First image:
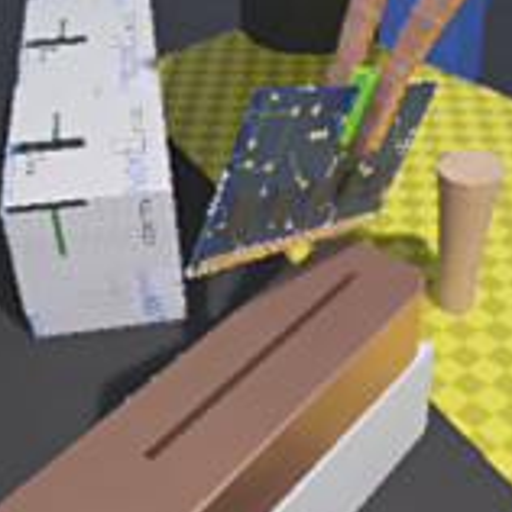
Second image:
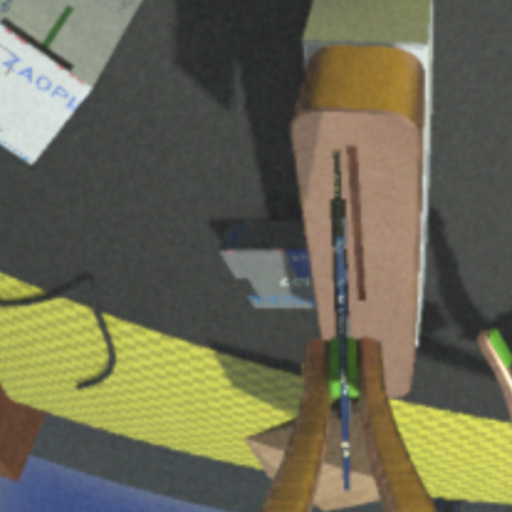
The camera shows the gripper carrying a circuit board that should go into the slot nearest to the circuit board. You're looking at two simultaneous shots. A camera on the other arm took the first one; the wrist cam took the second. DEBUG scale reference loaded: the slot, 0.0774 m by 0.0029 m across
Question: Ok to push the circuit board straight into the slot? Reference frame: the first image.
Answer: Not yet. Tilt the circuit board's rear end 22° left and 11° towards the camera, pivoting on its leading end. Shift the circuit board 8.1 mm left and 10.4 mm towards the camera. Then slide it straight in.
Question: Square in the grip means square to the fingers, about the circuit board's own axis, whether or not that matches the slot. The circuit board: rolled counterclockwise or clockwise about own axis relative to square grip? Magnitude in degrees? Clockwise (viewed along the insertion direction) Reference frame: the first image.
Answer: 0°
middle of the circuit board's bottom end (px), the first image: (293, 245)
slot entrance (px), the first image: (263, 355)
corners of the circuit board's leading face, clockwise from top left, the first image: (190, 273), (366, 220), (371, 223), (196, 277)
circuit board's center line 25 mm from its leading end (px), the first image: (334, 150)
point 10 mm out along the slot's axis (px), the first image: (261, 324)
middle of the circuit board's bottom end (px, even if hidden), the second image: (340, 279)
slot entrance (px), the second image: (357, 233)
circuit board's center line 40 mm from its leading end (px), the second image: (343, 379)
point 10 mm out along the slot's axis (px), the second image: (352, 261)
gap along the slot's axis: 25.0 mm
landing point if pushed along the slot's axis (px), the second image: (353, 206)
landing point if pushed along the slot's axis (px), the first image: (295, 324)
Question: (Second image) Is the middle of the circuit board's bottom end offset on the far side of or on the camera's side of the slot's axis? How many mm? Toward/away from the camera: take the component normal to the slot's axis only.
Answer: camera's side, 13.0 mm
